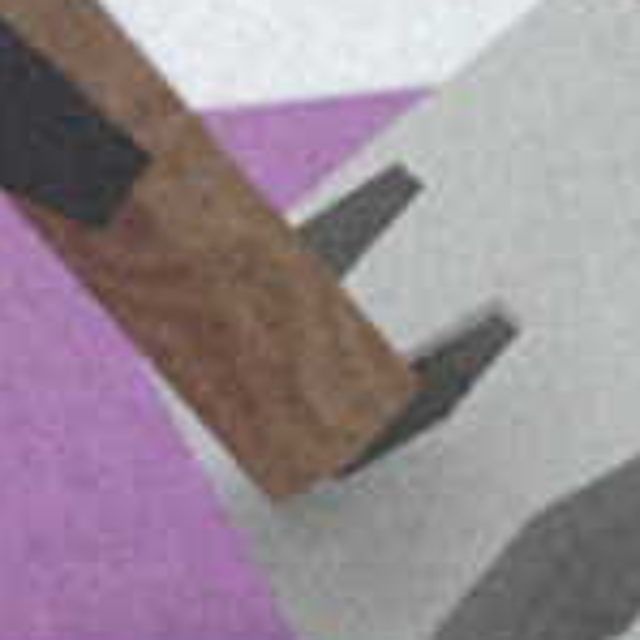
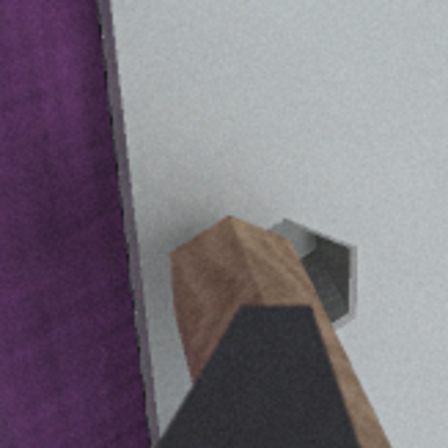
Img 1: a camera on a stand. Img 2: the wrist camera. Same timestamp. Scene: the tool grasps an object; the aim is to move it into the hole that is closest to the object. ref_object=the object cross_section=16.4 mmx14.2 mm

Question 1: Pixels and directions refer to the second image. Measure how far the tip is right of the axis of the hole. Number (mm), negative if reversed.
-5.3

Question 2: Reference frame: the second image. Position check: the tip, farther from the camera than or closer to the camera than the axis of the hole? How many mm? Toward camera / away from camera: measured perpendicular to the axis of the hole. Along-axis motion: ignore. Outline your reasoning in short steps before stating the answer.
The second image: tip at [231, 276], hole at [286, 292]
The first image: tip at [340, 432], hole at [419, 388]
Let g be the gap along the axis, d the offset away from the second image's camera, and s the offset to the right in the second image
s ≈ -5.3 mm
In the second image it looks -4.3 mm out along the axis: 0.56 g + 0.83 d + 0.03 s = -4.3
In the first image it looks 1.2 mm out along the axis: 0.96 g - 0.27 d + 0.08 s = 1.2
Solving: g = 0.2 mm, d = -5.2 mm
Final answer: Closer, 5.2 mm
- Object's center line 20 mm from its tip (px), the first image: [167, 230]
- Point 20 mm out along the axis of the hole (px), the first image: [246, 183]
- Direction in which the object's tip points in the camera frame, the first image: [0.63, 0.73, 0.28]
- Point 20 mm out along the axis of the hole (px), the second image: [328, 390]
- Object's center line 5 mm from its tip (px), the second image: [239, 297]
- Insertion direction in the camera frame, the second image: [-0.26, -0.51, 0.82]
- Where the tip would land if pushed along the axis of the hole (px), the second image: [231, 275]
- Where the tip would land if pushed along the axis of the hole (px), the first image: [342, 435]
